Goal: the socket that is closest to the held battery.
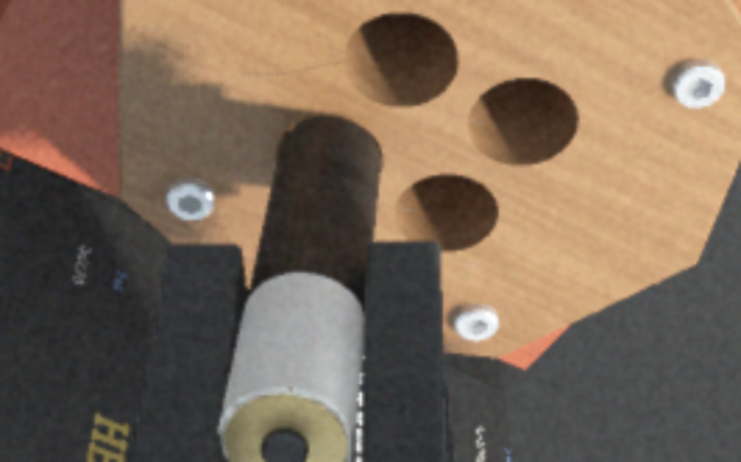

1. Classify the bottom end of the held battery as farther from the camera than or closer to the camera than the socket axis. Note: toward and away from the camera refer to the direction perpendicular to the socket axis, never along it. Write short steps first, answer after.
Leading end at [330, 159], socket at [329, 159]
Gap along the axis ≈ 1.0 mm
Pushed straight in, it lands at [330, 153]
Its miss has a component of 6.1 px closer to the camera
Scale that way ≈ 7.59 px/mm
Offset = 6.1 / 7.59 = 0.8 mm
So: Closer

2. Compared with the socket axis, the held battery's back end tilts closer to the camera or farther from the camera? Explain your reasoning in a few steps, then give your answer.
Leading end at [330, 159]
30 mm back along its center line: [302, 335]
If it were straight, that would be at [317, 381]
The difference has a component of 40.5 px closer to the camera
At about 7.81 px/mm, that's 40.5 / 7.81 = 5.2 mm
Its back end leans asin(5.2 / 30) = 10° that way, so its leading end points farther from the camera
So: Closer
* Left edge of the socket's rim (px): [274, 156]
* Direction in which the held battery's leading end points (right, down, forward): [0.02, -0.60, 0.80]
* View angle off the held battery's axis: 30°
